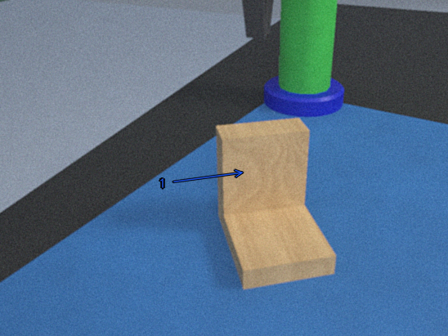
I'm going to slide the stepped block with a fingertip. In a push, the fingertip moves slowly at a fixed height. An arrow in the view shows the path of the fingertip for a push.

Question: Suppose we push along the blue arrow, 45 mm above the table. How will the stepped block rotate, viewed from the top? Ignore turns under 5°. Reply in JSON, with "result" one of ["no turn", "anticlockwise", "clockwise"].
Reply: {"result": "clockwise"}
